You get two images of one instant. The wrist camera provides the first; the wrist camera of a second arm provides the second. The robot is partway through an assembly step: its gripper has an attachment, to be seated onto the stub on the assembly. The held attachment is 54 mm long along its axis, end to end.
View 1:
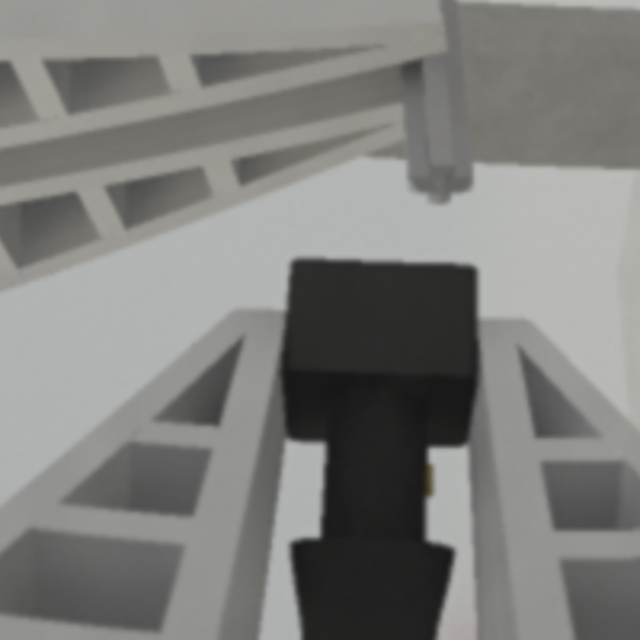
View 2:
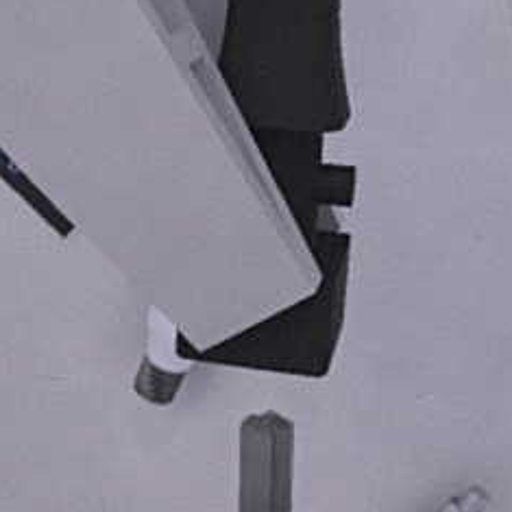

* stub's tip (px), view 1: (441, 193)
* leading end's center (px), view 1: (382, 302)
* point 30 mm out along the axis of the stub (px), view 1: (461, 457)
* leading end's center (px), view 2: (263, 339)
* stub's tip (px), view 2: (267, 415)
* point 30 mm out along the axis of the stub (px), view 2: (273, 187)
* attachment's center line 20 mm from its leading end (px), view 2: (274, 177)
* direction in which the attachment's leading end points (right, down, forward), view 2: [-0.06, 0.99, 0.15]
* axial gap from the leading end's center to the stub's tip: 1.28 cm
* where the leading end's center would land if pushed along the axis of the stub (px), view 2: (260, 436)
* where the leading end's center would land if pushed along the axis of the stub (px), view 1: (378, 196)
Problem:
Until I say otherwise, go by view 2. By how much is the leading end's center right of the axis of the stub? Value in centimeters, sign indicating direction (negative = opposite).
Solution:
-0.08
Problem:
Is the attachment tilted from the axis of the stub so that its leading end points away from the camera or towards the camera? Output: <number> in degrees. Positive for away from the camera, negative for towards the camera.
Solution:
4.5
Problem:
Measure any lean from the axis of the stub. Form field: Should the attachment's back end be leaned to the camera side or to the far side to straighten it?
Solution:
The back end should be leaned 4.5° to the far side.
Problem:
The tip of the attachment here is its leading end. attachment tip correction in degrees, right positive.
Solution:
2.4
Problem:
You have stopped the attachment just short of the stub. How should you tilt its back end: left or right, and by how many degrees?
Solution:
Left, 2.4°
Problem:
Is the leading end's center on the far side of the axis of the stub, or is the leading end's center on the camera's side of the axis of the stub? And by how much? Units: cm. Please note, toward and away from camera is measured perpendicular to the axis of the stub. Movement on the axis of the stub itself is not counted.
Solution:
0.64 cm to the camera's side
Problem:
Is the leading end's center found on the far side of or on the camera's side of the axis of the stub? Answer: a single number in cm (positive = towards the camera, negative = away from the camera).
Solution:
0.64
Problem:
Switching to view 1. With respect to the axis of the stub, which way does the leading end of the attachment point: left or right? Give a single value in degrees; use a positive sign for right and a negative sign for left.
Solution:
4.3
